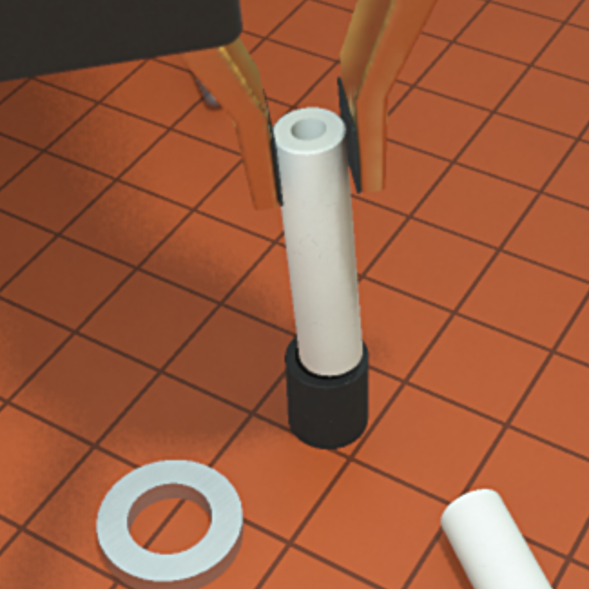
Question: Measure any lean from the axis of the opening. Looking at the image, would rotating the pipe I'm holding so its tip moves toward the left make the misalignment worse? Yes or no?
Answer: No
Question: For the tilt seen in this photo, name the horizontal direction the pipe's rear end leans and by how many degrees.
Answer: Left, 3°
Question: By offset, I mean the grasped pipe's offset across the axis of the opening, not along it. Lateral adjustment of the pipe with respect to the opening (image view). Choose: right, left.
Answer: Left
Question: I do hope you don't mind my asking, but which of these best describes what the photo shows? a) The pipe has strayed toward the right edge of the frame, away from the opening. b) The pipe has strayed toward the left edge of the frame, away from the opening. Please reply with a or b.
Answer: a
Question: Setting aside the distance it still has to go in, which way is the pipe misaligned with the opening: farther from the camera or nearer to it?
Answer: Nearer
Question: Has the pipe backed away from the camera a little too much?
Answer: No
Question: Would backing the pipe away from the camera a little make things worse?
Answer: No
